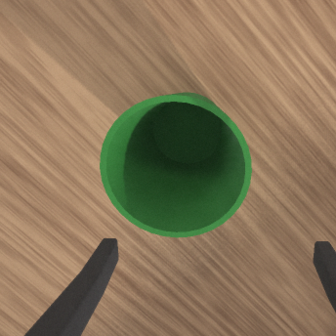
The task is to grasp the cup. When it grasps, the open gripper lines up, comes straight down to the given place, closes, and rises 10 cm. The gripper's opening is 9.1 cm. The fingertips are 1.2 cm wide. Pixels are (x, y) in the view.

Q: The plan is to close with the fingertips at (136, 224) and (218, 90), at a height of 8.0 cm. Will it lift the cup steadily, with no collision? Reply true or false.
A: true
